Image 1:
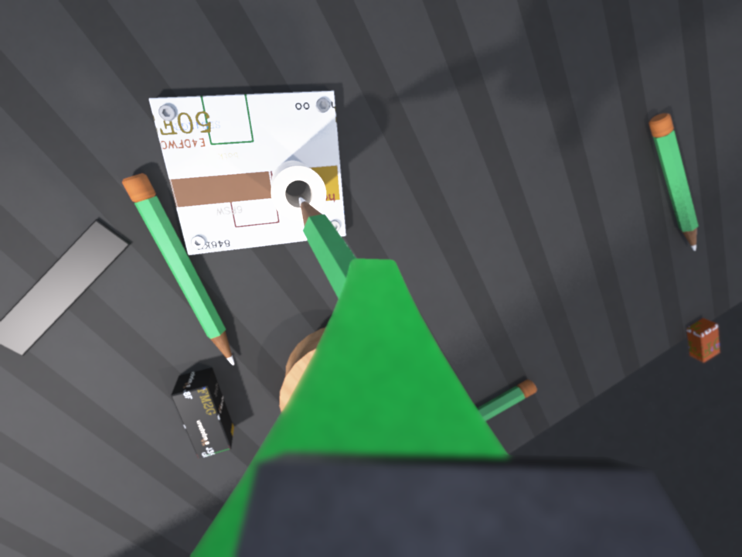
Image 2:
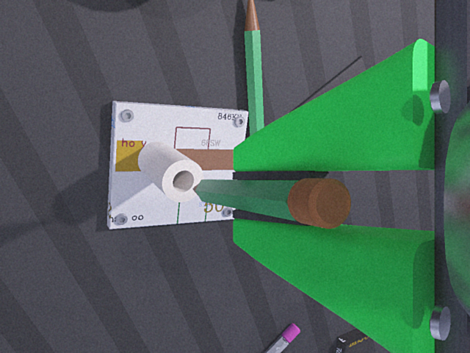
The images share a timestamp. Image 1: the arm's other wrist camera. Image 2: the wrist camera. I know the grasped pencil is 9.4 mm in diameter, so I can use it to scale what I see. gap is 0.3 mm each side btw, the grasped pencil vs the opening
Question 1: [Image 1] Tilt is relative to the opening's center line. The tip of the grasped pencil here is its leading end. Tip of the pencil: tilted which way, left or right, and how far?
10° to the left
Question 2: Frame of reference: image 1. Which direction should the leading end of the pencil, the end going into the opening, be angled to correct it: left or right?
right
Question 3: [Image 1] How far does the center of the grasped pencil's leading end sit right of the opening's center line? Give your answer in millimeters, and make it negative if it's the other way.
0
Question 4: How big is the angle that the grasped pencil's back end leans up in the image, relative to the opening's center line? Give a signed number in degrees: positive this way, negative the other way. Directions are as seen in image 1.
-16
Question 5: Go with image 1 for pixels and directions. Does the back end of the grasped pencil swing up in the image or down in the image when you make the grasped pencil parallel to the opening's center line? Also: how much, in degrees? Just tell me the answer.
16 degrees up
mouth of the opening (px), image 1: [299, 194]
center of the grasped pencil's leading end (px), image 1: [300, 198]
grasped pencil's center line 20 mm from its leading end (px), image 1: [317, 227]
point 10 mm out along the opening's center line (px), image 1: [301, 198]
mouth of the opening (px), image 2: [183, 181]
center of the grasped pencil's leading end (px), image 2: [193, 188]
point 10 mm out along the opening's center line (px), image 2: [192, 188]
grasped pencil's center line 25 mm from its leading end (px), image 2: [211, 190]
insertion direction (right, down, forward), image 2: [-0.48, -0.29, 0.83]
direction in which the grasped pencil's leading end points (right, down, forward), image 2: [-0.35, 0.00, 0.94]
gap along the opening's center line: 10 mm
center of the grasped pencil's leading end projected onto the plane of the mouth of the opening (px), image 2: [184, 181]
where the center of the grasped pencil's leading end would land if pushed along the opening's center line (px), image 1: [298, 194]
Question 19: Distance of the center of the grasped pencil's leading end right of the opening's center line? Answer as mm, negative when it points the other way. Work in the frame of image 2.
0
